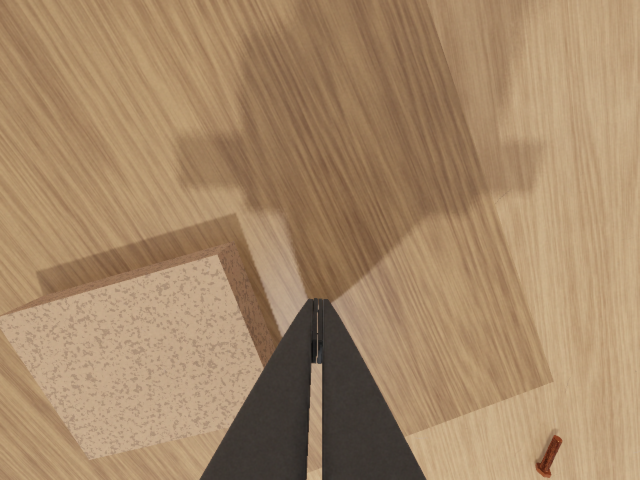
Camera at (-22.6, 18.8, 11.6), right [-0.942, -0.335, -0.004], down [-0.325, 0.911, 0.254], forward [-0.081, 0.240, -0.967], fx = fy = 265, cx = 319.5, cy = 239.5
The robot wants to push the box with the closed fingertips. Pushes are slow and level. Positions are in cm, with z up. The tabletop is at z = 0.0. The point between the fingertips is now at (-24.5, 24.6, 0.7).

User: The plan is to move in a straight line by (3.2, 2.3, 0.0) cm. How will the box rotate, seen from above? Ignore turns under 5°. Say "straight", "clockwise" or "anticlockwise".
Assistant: straight
